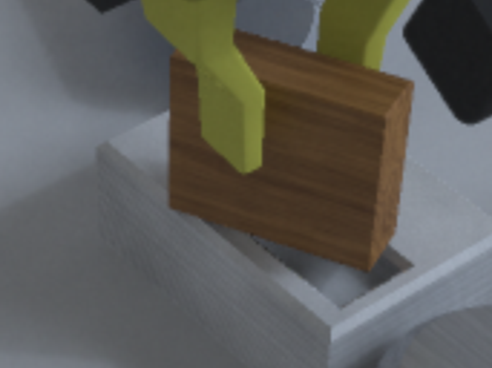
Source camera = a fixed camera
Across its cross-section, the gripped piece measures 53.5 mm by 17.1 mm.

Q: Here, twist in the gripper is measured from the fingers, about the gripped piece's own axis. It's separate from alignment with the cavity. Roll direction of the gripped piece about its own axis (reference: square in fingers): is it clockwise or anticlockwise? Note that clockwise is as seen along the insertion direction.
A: Anticlockwise

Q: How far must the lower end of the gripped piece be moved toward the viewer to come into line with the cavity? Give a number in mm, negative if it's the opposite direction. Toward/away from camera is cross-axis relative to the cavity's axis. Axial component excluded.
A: -2.6

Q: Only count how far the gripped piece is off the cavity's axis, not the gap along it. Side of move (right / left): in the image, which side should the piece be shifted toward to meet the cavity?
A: Right

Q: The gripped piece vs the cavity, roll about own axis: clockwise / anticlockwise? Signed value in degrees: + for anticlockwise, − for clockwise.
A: 24.4

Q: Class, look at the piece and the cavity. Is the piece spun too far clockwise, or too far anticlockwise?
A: anticlockwise

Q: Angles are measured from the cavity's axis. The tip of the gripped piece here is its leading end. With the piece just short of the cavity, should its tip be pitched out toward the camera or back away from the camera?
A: Back away from the camera
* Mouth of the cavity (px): [293, 220]
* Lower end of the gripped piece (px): [281, 222]
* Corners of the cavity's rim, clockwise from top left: [186, 176], [250, 143], [403, 264], [339, 301]
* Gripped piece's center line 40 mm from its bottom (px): [290, 80]
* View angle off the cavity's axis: 49.2°
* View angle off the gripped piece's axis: 52.6°
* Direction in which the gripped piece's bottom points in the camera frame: [-0.03, 0.65, 0.76]
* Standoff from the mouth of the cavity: 1.2 mm
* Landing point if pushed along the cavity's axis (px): [280, 226]
